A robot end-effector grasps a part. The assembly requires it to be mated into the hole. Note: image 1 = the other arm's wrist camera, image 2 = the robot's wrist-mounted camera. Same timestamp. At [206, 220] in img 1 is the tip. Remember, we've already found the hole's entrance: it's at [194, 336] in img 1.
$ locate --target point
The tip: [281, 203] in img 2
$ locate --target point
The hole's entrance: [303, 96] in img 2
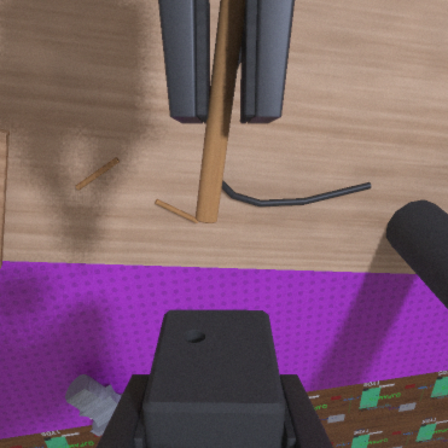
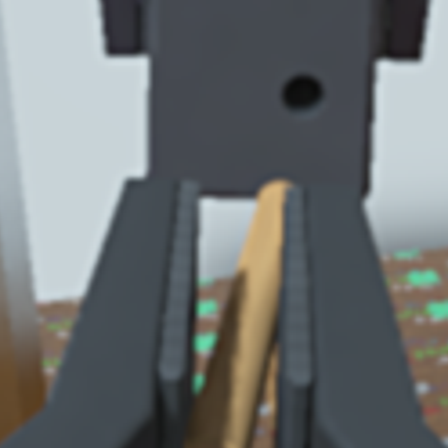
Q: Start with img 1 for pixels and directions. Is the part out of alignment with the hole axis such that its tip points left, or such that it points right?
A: left
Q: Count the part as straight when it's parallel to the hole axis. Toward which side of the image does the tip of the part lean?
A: Left
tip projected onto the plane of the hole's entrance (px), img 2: [277, 115]
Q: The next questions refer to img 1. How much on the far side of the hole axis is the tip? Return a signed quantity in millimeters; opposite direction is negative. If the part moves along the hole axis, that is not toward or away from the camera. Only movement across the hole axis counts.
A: 2.0
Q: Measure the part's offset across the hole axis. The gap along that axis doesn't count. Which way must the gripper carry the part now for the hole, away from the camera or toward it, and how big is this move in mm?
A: Toward the camera, 2.0 mm.
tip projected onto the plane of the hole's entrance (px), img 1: [207, 330]
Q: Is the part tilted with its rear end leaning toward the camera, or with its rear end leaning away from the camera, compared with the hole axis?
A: away
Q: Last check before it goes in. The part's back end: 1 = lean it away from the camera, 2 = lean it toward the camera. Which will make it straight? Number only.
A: 2
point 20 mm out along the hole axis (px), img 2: [310, 162]
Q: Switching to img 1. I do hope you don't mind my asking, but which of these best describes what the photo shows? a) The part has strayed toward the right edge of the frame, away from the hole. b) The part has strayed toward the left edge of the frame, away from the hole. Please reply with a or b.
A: a
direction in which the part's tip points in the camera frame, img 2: [0.16, -0.18, 0.97]
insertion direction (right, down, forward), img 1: [0.00, 0.91, 0.42]
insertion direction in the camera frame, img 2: [0.03, -0.13, 0.99]
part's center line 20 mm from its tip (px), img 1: [219, 109]
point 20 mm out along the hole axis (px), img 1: [192, 247]
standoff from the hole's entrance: 24.6 mm
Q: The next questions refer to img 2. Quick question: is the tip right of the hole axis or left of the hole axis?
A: left
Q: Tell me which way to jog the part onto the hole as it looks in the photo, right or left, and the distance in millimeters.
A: Right, 2.8 millimeters
